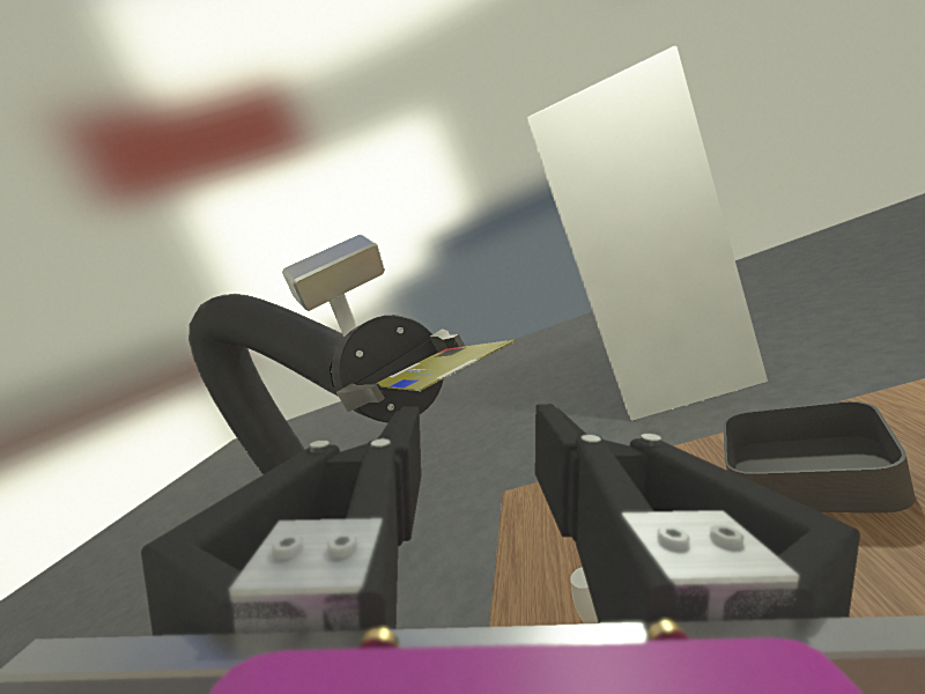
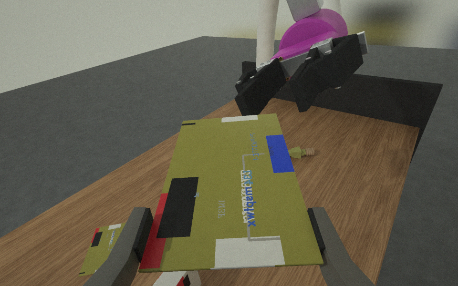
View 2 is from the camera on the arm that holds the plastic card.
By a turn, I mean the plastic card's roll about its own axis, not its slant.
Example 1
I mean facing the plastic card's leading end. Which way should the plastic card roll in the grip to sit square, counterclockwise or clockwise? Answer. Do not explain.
Counterclockwise

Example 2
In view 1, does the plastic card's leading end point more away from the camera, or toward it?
Toward

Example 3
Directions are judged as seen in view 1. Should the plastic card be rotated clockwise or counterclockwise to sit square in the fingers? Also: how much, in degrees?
Counterclockwise, 5 degrees

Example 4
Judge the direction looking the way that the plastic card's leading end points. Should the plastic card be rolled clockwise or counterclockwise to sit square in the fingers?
Clockwise
